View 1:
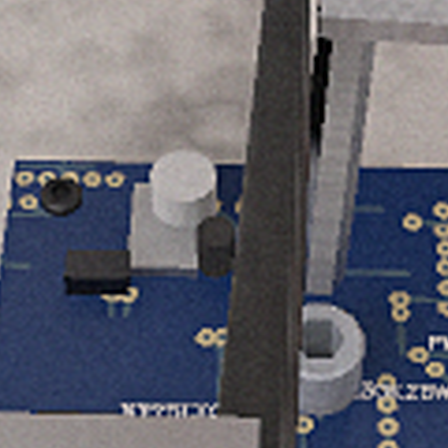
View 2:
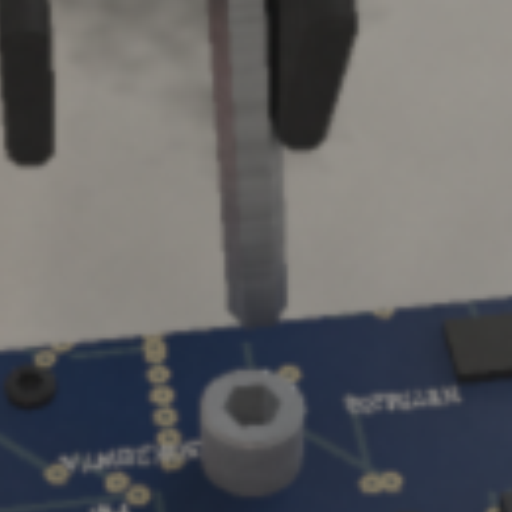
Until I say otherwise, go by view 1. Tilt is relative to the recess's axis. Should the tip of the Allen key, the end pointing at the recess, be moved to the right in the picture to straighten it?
Yes
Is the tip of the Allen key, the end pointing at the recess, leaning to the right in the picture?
No
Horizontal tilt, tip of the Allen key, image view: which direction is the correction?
Right
